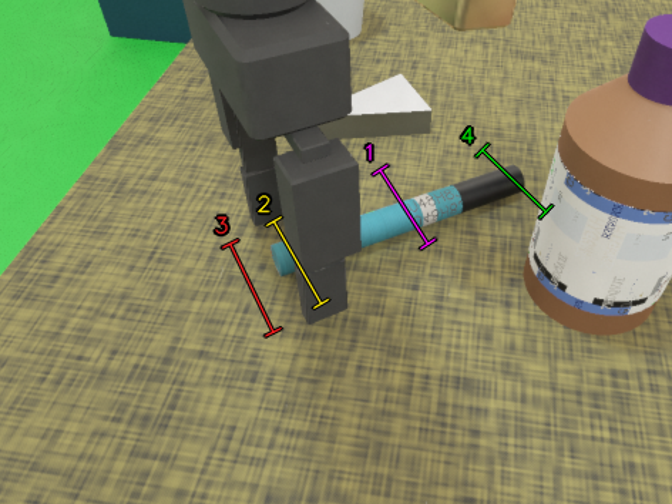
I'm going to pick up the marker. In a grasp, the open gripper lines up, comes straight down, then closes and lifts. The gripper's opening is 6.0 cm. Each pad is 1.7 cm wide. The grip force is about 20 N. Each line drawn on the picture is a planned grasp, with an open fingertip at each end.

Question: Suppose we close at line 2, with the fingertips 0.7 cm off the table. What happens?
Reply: It's held firmly, and lifts cleanly.
